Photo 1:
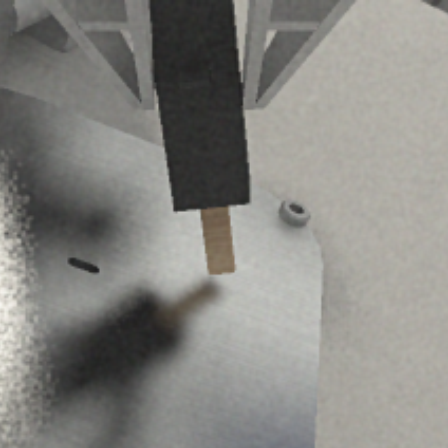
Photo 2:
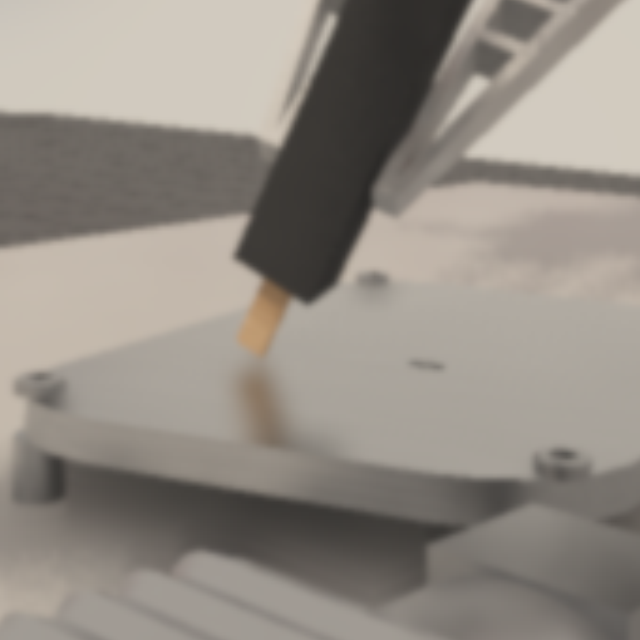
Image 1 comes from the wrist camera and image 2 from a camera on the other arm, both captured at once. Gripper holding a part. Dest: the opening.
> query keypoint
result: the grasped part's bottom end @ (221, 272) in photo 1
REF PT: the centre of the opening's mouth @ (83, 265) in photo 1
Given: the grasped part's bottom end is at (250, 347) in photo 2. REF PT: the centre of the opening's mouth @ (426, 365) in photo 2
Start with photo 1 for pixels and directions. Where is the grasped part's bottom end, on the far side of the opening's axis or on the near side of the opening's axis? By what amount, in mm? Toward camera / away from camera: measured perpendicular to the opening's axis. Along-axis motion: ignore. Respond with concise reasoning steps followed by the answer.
Photo 1: bottom at (221, 272), opening at (83, 265)
Photo 2: bottom at (250, 347), opening at (426, 365)
Let g be the gap along the axis, d the offset away from photo 1's camera, and s the offset to the right in photo 1
s ≈ 17.5 mm
In photo 1 it looks 5.3 mm out along the axis: 0.81 g + 0.59 d - 0.05 s = 5.3
In photo 2 it looks 1.2 mm out along the axis: 0.97 g - 0.2 d + 0.1 s = 1.2
Solving: g = 1.2 mm, d = 8.8 mm
Final answer: Far side, 8.8 mm
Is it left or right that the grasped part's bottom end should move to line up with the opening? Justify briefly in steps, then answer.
Bottom at (221, 272), opening at (83, 265)
Gap along the axis ≈ 1.3 mm
Pushed straight in, it lands at (218, 279)
Its miss has a component of 131.3 px right
Scale that way ≈ 7.49 px/mm
Offset = 131.3 / 7.49 = 17.5 mm
Final answer: Left
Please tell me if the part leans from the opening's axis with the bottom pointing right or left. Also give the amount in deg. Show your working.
Bottom at (221, 272)
30 mm back along its center line: (193, 35)
If it were straight, that would be at (312, 66)
The difference has a component of 122.3 px left
At about 8.68 px/mm, that's 122.3 / 8.68 = 14.1 mm
Its upper end leans asin(14.1 / 30) = 28° that way, so its bottom points right
Final answer: Right, 28°
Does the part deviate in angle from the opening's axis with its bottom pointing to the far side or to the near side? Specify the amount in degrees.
Near side, 8°
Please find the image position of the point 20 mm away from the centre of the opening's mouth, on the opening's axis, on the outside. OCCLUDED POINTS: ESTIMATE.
(125, 128)
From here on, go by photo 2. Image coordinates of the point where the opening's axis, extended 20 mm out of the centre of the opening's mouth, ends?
(434, 187)
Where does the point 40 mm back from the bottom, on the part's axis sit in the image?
(393, 35)
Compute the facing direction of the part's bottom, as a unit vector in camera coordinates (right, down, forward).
[-0.43, 0.83, 0.37]
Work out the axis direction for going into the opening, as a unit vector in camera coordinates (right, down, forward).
[-0.05, 0.99, 0.09]
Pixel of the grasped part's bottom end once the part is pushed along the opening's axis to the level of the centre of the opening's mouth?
(250, 358)
